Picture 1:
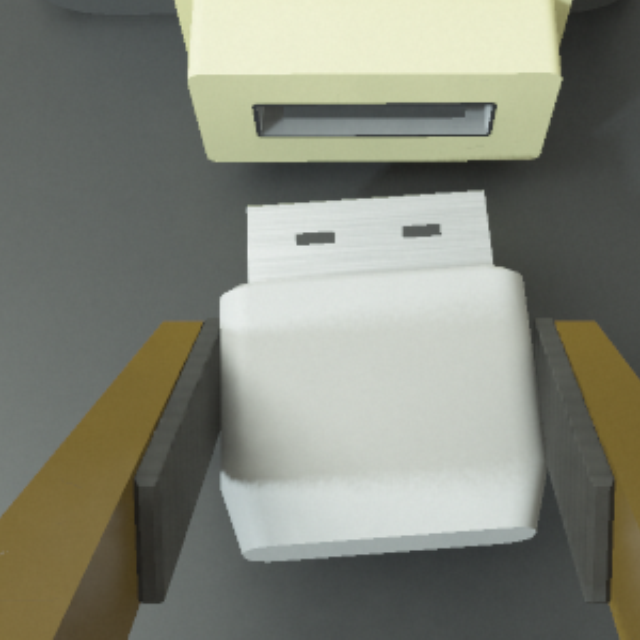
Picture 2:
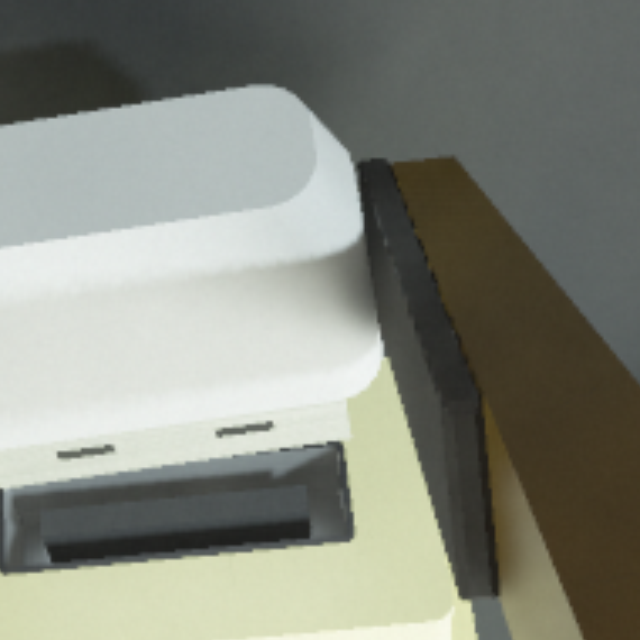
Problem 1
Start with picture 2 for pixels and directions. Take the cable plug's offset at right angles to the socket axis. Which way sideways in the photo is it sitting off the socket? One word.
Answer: right
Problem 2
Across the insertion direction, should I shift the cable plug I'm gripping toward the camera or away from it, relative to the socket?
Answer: I should shift it toward the camera.
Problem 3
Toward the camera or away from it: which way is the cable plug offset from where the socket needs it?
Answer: Away
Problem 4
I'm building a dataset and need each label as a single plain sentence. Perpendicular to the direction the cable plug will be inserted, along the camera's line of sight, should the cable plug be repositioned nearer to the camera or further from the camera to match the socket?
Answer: It should be repositioned nearer to the camera.
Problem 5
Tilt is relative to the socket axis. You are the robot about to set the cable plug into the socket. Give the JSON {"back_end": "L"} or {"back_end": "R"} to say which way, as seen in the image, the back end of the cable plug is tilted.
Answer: {"back_end": "L"}
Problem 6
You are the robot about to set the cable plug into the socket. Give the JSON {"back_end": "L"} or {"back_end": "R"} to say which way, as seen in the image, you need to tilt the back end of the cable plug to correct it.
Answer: {"back_end": "R"}
